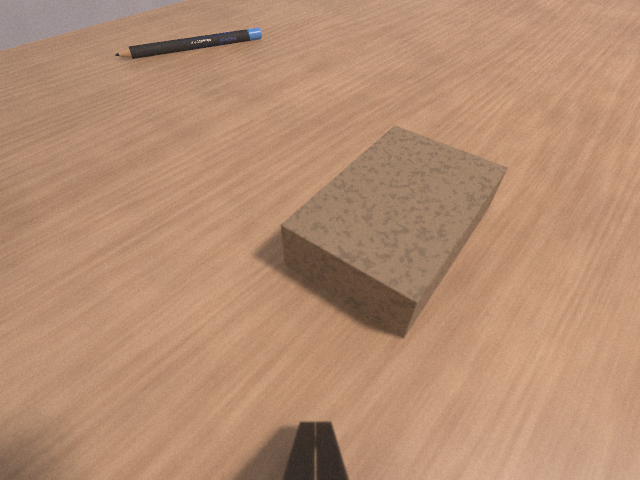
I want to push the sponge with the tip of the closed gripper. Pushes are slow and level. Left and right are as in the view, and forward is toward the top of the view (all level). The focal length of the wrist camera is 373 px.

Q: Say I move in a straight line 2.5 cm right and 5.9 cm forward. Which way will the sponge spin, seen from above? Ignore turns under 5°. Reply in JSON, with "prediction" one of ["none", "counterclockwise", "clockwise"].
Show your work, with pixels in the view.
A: The push goes from (315, 428) to (376, 277).
In the view, it goes mostly up.
The center of mass is at (398, 215). Projected to the push's height, it's at (397, 221).
The push's line passes through the center of mass.
Pushing up, through the center of mass, slides it with almost no turn.
Answer: {"prediction": "none"}
